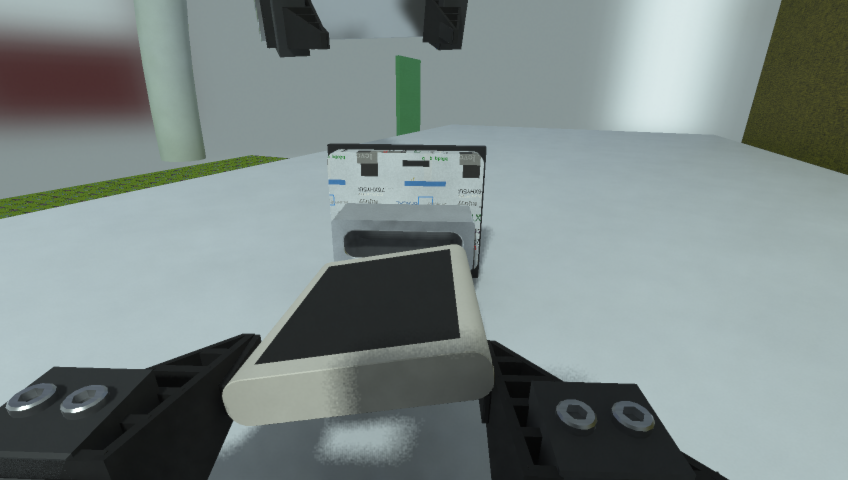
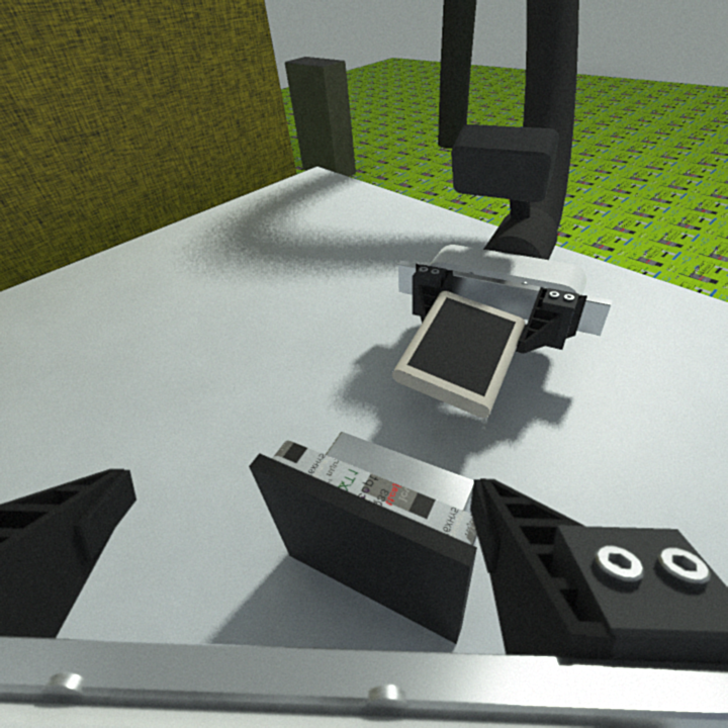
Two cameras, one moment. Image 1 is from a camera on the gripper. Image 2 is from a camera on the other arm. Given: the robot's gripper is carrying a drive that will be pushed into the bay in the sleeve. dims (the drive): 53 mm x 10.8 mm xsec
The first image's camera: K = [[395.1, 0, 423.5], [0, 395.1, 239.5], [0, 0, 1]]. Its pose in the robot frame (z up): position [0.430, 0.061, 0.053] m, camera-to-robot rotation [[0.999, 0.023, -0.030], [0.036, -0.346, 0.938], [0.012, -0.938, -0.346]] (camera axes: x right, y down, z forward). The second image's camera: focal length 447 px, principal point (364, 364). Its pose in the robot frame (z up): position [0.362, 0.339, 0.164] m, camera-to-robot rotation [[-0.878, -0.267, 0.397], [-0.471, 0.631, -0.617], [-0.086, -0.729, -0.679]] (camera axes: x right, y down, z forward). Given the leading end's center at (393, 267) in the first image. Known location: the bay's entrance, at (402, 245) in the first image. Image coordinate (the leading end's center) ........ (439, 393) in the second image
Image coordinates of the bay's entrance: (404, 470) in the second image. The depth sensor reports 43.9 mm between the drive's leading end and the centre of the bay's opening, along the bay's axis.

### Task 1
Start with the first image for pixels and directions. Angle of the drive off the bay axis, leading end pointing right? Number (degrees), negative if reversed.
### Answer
1
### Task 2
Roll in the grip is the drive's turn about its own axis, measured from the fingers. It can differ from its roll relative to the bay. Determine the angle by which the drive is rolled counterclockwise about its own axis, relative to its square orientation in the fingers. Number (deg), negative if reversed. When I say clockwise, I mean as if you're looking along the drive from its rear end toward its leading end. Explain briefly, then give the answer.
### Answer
Across its leading end, its midline runs from (321, 277) to (466, 256)
Square in the fingers, that would run from (319, 265) to (467, 269)
So it's rolled about 10° counterclockwise
Answer: 10
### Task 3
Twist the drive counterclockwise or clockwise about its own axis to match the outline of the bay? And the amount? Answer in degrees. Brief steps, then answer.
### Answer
Across its leading end, its midline runs from (321, 277) to (466, 256)
Matched to the bay, that would run from (319, 265) to (467, 269)
So it's rolled about 10° counterclockwise
Answer: Clockwise, 10°
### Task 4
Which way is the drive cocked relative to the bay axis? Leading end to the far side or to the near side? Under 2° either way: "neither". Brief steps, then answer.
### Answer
If it were straight, the drive would be seen about 25° from end-on
It's seen about 21° from end-on
Its rear end leans 25 - 21 = 4° to the near side, so its leading end points to the far side
Answer: Far side
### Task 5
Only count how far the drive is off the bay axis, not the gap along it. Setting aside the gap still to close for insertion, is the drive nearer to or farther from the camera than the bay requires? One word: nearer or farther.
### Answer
nearer
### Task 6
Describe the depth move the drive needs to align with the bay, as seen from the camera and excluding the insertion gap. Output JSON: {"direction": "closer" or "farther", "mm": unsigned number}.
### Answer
{"direction": "farther", "mm": 8.2}
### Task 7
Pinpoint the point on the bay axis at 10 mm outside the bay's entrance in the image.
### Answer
(401, 253)
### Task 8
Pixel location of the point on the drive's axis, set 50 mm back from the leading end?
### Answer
(371, 339)
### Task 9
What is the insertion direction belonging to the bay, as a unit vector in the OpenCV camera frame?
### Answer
[0.03, -0.35, 0.94]
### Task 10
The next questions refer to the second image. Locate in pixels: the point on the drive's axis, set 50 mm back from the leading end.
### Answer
(470, 330)
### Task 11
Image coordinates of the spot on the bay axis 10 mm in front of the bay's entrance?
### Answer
(413, 453)
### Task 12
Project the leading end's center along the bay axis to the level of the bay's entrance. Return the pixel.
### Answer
(404, 459)
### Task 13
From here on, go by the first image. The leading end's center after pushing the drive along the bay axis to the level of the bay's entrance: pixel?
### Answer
(402, 228)
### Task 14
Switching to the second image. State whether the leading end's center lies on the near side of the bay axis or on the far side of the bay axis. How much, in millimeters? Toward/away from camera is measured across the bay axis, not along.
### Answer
Near side, 8.0 mm
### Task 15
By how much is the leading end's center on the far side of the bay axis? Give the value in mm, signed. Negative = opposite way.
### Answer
-8.0
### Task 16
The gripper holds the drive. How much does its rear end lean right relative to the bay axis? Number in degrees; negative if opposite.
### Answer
-1
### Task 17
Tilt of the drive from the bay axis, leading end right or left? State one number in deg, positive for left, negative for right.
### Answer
-1
